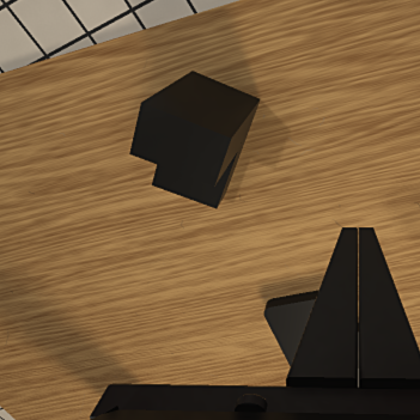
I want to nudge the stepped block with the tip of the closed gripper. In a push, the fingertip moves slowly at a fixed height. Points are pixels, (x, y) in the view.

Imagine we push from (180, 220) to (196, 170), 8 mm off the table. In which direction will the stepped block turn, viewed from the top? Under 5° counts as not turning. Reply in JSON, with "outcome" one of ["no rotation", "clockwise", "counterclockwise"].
{"outcome": "no rotation"}
